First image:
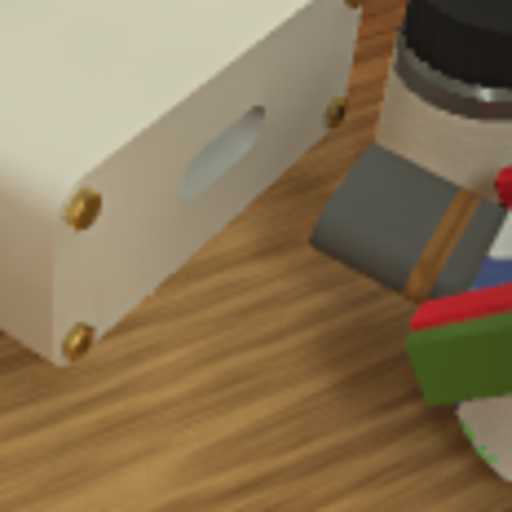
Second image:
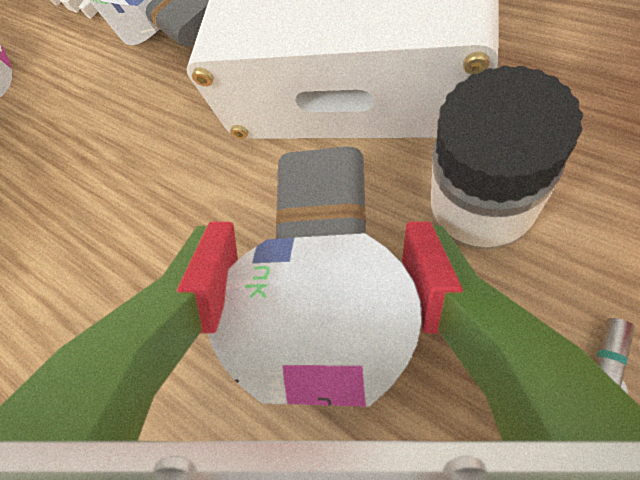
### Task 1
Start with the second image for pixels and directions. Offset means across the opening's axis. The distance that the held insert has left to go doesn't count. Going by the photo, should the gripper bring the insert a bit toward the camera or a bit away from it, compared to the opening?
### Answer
A bit away from the camera, 4.1 mm.

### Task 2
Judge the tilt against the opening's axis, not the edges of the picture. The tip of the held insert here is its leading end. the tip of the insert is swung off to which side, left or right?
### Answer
left

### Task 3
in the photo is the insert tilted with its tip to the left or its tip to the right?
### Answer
left

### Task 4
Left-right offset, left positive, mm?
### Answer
1.4 mm

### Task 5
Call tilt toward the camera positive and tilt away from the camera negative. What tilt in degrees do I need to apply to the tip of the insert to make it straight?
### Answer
-4°

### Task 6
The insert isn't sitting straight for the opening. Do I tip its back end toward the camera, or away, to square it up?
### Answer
Toward

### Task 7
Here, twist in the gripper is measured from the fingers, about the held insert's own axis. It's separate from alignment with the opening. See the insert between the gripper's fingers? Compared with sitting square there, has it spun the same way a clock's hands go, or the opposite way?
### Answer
It has spun the opposite way to a clock's hands, by 13°.

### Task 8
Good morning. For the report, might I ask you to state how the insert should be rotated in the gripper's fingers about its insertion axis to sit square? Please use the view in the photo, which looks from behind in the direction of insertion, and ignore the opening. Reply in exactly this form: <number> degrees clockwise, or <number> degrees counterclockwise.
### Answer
13 degrees clockwise

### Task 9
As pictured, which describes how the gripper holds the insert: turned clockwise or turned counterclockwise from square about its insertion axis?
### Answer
It's held turned counterclockwise from square.
